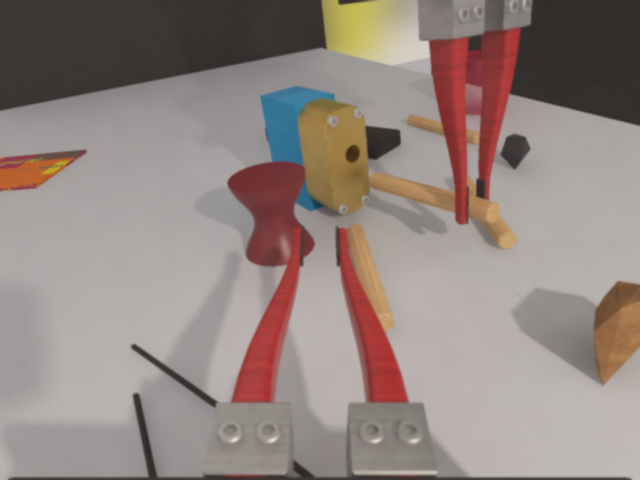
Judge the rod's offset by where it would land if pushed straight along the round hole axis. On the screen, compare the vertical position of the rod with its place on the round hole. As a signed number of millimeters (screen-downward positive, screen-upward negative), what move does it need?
-10 mm
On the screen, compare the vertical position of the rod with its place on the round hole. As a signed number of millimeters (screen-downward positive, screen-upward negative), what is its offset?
+10 mm
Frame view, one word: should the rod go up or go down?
up
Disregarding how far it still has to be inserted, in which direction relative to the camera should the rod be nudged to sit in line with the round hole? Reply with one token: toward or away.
toward
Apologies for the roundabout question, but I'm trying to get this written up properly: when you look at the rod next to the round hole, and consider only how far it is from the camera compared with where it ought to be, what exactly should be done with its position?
Move it closer to the camera
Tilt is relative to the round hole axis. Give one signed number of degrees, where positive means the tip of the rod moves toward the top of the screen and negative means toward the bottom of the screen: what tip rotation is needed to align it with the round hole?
4.8
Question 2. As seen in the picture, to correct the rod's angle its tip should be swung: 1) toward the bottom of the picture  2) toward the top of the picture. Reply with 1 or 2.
2
